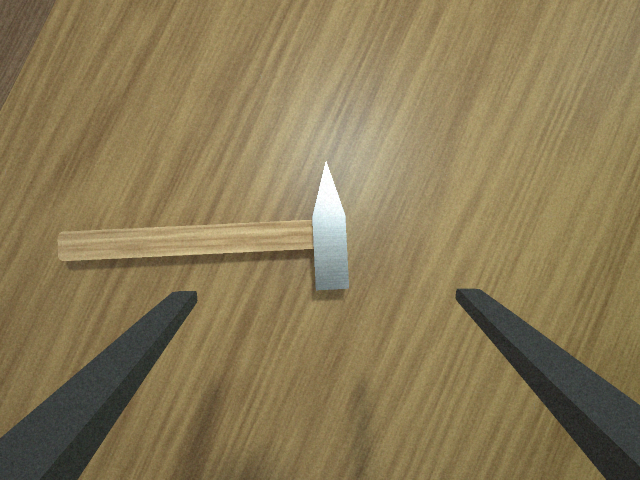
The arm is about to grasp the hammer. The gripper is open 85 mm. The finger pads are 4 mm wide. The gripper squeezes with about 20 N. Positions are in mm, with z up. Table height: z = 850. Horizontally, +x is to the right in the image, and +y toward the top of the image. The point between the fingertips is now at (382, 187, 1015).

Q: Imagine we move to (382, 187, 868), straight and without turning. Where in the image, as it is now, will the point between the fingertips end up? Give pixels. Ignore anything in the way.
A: (319, 270)

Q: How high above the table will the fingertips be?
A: 18 mm

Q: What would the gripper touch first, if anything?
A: Nothing

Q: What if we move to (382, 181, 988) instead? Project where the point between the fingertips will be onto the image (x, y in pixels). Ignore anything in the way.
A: (324, 299)

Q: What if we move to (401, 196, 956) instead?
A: (358, 262)

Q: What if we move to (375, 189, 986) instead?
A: (306, 279)

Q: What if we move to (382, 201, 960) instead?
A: (322, 251)

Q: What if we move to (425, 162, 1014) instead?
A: (455, 368)

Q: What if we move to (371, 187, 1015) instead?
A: (291, 294)
